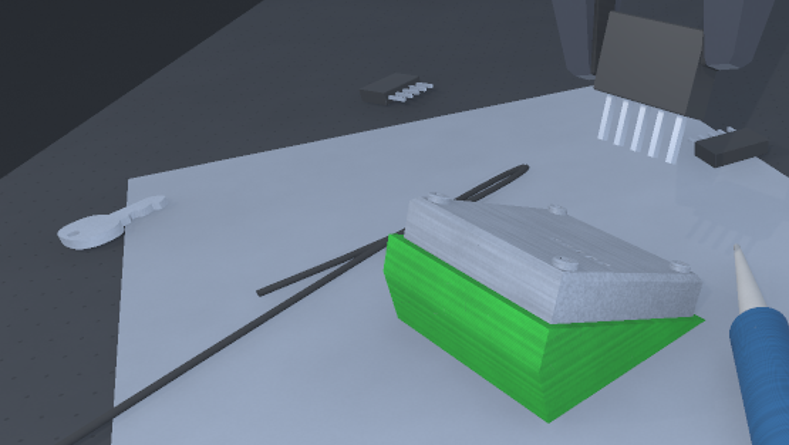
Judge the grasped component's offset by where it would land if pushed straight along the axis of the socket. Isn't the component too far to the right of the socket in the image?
Yes
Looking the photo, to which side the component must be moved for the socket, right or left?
Left
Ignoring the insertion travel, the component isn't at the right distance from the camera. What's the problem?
It's too close to the camera.
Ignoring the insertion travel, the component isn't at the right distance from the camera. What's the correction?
Move it farther from the camera.
